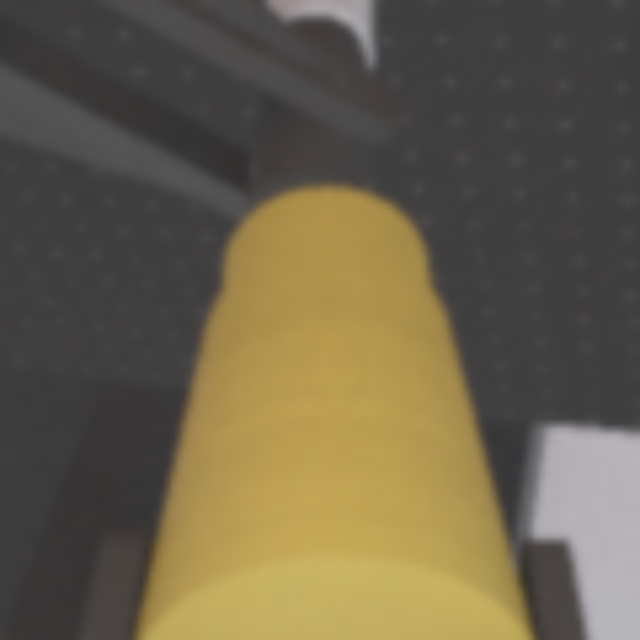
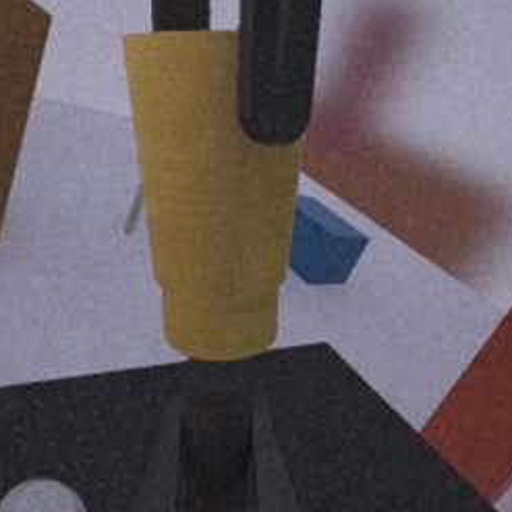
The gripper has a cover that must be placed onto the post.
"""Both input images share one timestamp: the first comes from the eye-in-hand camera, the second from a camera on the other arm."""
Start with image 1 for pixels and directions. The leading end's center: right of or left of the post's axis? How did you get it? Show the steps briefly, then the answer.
Leading end at (326, 270), post at (307, 222)
Gap along the axis ≈ 8.3 mm
Pushed straight on, it lands at (327, 233)
Its miss has a component of 20.8 px right
Scale that way ≈ 7.44 px/mm
Offset = 20.8 / 7.44 = 2.8 mm
Answer: Right
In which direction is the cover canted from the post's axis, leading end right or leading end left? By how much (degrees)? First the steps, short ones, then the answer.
Leading end at (326, 270)
50 mm back along its center line: (332, 582)
If it were straight, that would be at (314, 584)
The difference has a component of 17.5 px right
At about 10.28 px/mm, that's 17.5 / 10.28 = 1.7 mm
Its rear end leans asin(1.7 / 50) = 2° that way, so its leading end points left
Answer: Left, 2 degrees
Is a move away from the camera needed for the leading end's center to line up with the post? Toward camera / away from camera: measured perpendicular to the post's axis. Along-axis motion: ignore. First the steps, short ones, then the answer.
Image 1: leading end at (326, 270), post at (307, 222)
Image 2: leading end at (220, 330), post at (218, 369)
Let g be the gap along the axis, d the offset away from image 1's camera, and s the offset to the right in image 1
s ≈ 2.8 mm
In image 1 it looks 6.0 mm out along the axis: 0.58 g + 0.81 d - 0.01 s = 6.0
In image 2 it looks 8.6 mm out along the axis: 0.82 g + 0.24 d + 0.52 s = 8.6
Solving: g = 8.3 mm, d = 1.5 mm
Answer: No
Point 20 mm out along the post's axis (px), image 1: (301, 318)
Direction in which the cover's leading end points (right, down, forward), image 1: [-0.03, -0.52, 0.85]
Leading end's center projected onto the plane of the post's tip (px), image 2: (219, 361)
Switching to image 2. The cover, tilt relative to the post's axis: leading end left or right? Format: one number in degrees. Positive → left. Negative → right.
-1
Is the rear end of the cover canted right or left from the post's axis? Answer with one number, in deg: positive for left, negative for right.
1
